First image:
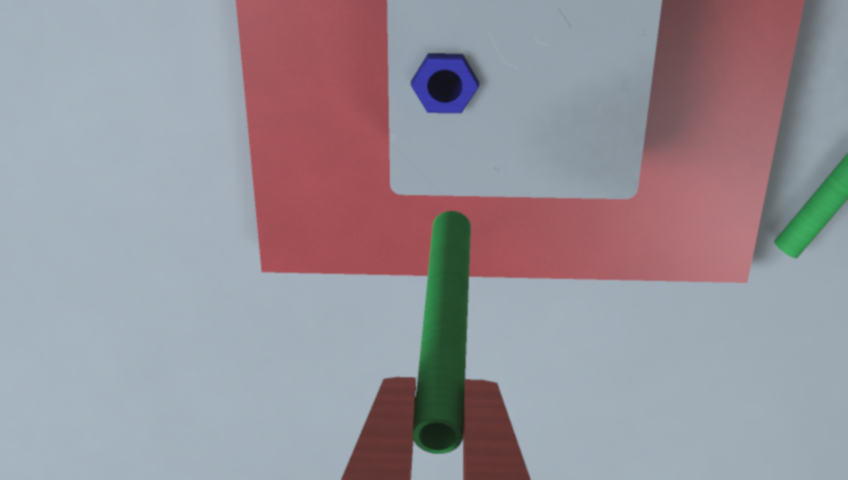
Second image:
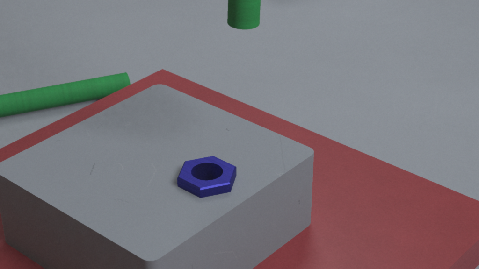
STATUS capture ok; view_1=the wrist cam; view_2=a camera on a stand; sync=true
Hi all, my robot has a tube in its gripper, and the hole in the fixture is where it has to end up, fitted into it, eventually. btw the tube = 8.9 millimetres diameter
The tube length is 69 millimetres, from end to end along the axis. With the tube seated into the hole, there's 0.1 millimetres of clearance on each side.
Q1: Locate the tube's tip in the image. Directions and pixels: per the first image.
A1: [451, 227]
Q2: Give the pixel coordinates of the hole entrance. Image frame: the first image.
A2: [444, 86]
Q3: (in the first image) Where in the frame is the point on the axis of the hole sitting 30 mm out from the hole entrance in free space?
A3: [442, 136]
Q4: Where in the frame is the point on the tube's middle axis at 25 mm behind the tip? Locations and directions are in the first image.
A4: [447, 289]
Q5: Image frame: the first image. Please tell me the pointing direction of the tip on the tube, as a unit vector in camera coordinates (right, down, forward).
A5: [0.06, -0.54, 0.84]
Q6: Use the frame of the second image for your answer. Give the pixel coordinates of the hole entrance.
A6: [207, 171]
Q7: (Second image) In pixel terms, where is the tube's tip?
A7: [243, 22]
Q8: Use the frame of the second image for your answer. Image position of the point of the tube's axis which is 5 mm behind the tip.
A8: [244, 6]
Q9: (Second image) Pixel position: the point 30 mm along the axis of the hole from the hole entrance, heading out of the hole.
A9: [204, 77]
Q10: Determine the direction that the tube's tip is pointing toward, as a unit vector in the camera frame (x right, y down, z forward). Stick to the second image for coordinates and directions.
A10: [-0.03, 0.86, 0.51]
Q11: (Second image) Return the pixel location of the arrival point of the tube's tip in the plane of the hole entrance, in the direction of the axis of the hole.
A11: [243, 141]
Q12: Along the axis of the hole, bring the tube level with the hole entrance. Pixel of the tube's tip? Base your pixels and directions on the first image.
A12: [453, 153]
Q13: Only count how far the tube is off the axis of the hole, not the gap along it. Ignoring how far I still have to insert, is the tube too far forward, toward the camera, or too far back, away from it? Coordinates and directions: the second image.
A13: It's too far back.
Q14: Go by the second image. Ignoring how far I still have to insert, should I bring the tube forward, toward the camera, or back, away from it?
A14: I should bring it forward.
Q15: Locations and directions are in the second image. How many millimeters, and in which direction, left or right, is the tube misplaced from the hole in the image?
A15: 10.7 mm, right
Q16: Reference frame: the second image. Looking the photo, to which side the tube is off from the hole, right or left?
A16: Right
